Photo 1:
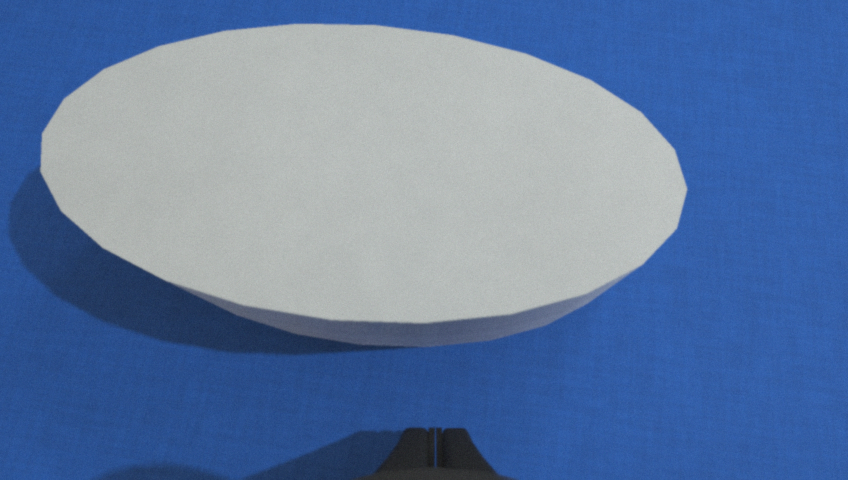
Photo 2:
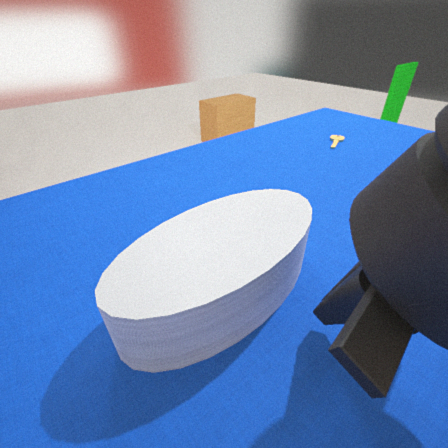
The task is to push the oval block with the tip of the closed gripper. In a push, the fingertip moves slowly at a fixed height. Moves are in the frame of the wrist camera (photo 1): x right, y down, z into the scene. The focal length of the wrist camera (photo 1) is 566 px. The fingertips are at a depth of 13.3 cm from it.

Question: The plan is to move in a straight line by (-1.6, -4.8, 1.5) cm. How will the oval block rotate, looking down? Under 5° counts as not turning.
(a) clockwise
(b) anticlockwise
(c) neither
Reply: c
